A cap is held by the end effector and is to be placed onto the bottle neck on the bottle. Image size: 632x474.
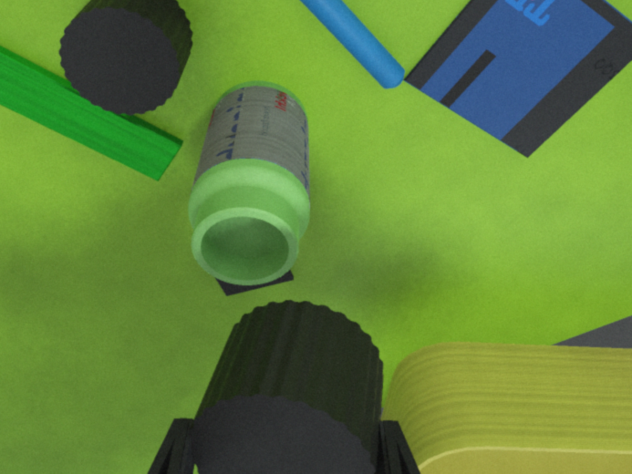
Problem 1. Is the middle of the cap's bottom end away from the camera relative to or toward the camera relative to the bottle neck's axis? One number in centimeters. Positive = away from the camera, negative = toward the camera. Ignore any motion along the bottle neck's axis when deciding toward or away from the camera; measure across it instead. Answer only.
0.0
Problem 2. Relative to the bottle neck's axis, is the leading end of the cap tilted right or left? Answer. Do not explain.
right
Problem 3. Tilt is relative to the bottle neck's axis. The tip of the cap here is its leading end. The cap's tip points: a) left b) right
b
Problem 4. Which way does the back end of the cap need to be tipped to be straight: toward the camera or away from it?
The back end needs to be tipped away from the camera.
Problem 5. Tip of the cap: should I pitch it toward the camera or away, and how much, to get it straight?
Toward, 7.7°
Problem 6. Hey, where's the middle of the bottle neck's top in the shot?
(244,249)
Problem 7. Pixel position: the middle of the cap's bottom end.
(303,362)
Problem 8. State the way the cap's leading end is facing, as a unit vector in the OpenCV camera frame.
[0.18, -0.42, 0.89]
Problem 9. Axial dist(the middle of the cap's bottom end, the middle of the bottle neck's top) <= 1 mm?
no
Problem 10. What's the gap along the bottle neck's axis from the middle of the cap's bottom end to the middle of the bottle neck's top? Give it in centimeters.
3.3 cm
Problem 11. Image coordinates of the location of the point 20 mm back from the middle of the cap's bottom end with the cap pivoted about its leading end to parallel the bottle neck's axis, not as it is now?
(304,458)
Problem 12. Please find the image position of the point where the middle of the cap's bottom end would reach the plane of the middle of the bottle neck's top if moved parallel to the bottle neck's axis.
(303,253)
